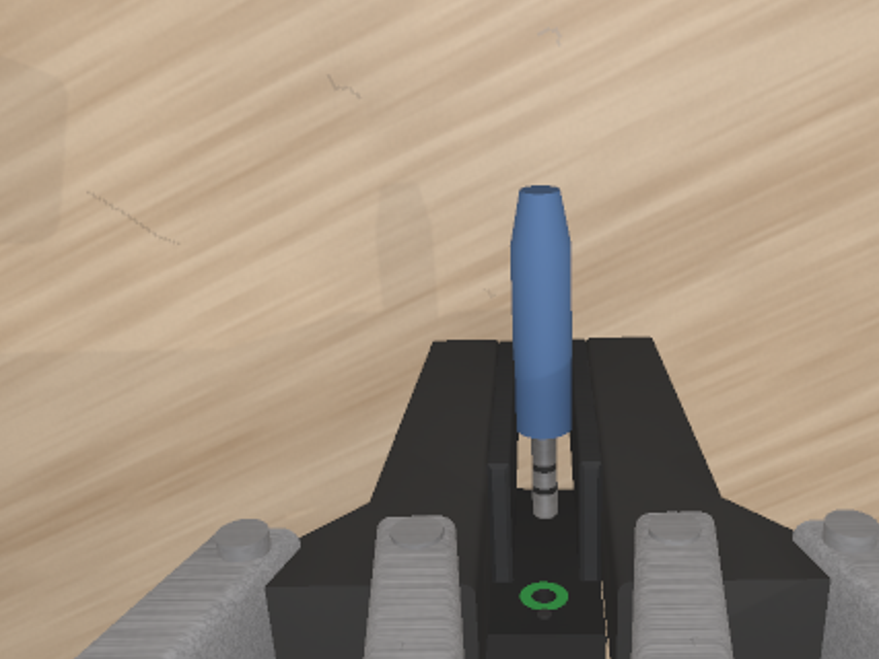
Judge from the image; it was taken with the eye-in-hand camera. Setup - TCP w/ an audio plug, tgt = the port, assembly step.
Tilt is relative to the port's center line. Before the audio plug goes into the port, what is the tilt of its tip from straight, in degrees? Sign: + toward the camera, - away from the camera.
-2°
